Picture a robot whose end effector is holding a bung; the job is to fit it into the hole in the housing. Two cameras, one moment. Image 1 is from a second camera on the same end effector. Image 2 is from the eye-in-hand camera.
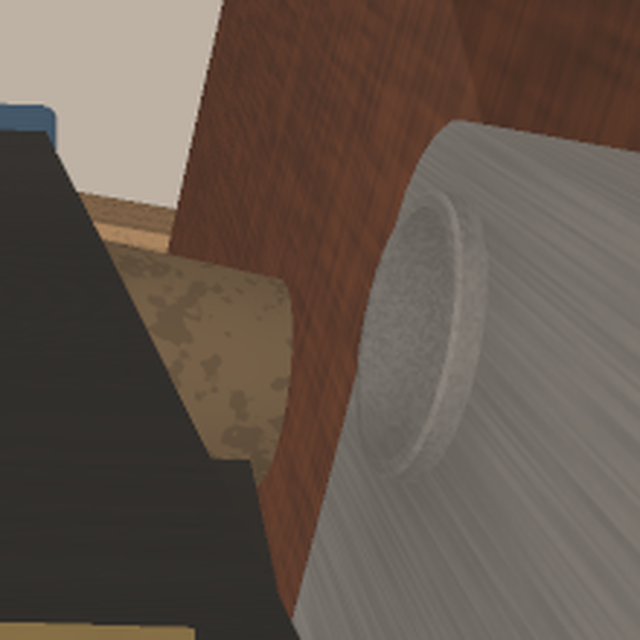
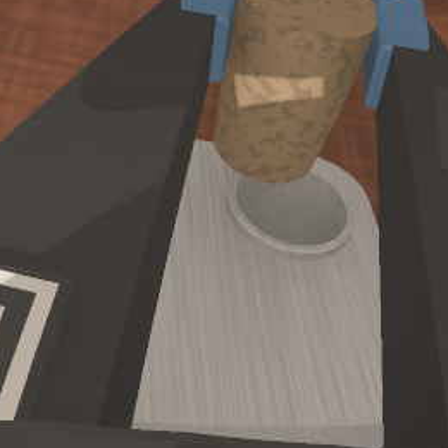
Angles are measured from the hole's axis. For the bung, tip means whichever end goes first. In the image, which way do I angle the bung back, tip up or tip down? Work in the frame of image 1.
Tip down

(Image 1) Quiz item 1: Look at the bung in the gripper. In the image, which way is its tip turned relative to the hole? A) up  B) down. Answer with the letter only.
A

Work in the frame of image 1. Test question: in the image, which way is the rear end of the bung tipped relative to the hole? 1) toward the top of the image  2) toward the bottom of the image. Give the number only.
2

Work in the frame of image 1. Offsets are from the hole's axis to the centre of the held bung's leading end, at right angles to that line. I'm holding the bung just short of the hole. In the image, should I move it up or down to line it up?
up

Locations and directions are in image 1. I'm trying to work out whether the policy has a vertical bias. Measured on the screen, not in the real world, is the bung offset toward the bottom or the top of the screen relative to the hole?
Bottom

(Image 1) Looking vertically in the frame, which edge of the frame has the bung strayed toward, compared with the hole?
The bottom edge

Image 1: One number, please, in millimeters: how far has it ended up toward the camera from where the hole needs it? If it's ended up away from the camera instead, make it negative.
-5.5 mm

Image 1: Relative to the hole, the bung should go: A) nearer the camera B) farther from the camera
A
